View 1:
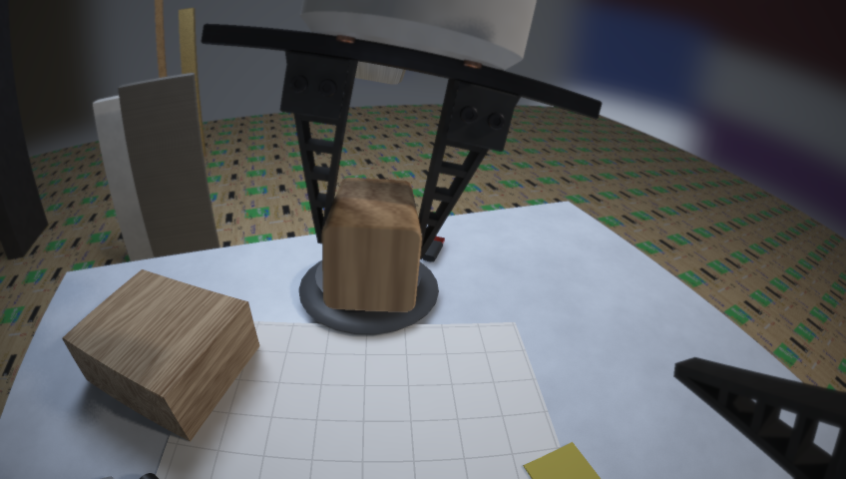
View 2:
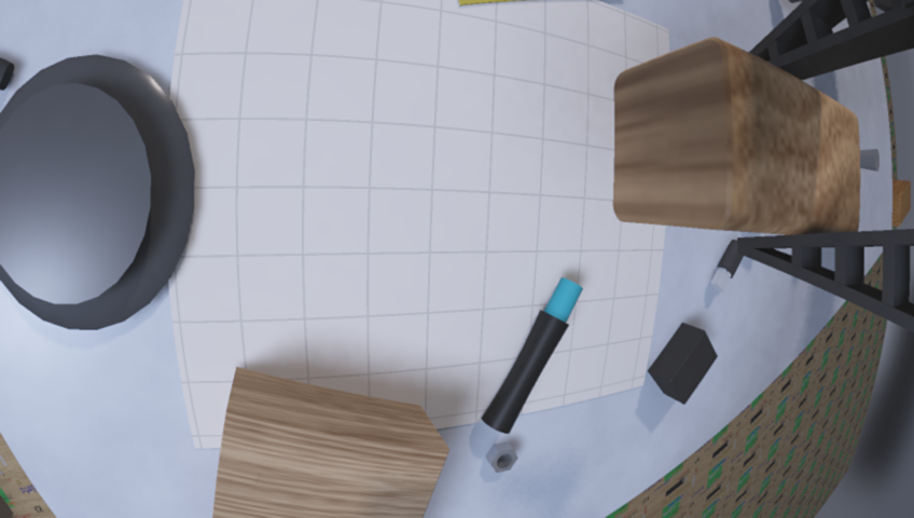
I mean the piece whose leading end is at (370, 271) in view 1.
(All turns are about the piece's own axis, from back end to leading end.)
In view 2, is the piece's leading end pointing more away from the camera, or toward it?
Away
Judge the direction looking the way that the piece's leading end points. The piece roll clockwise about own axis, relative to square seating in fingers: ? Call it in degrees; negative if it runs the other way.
+7
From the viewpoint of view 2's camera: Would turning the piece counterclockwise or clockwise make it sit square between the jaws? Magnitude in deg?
Counterclockwise, 7°
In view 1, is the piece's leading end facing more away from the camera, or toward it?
Toward
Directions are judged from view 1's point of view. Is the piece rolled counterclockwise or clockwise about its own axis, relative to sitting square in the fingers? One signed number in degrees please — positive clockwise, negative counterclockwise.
-7
